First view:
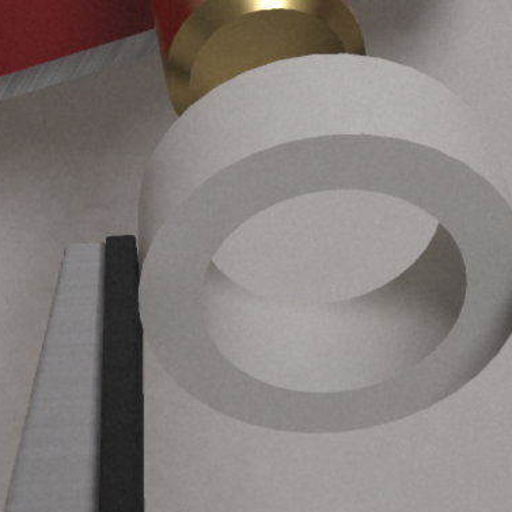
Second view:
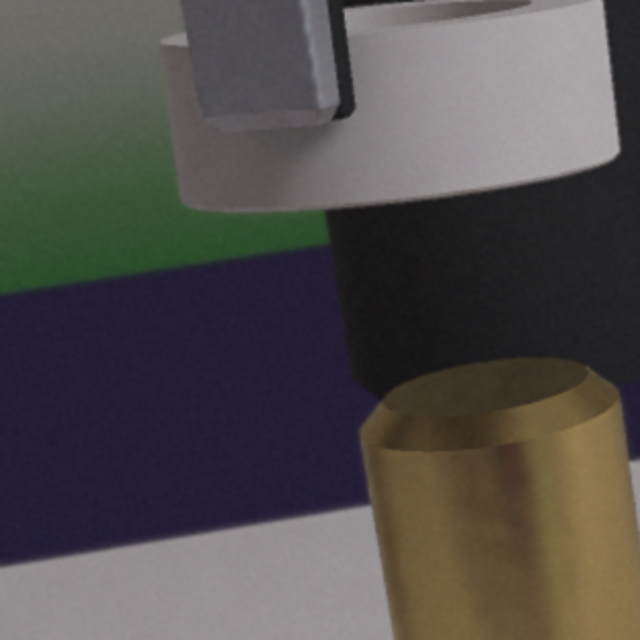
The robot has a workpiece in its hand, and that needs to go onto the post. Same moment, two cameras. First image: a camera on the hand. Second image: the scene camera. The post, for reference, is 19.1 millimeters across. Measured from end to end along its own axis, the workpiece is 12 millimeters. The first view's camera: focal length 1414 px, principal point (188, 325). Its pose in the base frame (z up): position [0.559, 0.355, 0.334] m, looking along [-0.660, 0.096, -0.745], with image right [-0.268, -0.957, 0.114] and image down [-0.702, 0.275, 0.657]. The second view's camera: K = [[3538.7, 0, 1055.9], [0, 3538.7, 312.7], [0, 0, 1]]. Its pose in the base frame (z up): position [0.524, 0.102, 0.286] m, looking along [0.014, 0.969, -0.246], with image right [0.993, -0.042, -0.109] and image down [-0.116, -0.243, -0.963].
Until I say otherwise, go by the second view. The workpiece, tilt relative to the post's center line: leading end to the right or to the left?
left
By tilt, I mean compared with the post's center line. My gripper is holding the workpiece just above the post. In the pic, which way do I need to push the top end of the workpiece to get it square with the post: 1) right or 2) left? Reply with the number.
2
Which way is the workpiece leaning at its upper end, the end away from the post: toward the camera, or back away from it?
Back away from it
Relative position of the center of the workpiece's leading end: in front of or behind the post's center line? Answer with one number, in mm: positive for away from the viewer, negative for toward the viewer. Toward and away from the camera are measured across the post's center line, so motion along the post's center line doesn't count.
-0.4
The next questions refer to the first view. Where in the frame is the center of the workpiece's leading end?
(319, 210)
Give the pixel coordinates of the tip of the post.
(269, 80)
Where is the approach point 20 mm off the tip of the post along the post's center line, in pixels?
(307, 207)
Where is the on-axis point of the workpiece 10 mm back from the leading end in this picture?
(331, 284)
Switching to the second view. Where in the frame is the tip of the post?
(486, 386)
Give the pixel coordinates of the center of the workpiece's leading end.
(402, 177)
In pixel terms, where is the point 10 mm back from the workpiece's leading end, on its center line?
(385, 39)
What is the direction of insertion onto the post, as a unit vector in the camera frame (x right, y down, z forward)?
[0.11, 0.96, 0.25]
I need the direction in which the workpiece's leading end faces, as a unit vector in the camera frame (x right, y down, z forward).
[0.09, 0.98, 0.16]
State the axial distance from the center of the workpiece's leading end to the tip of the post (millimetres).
16.4 mm
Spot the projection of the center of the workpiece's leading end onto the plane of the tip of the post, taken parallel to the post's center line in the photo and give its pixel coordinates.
(437, 395)
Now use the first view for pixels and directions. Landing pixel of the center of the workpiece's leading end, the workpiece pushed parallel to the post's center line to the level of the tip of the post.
(287, 107)
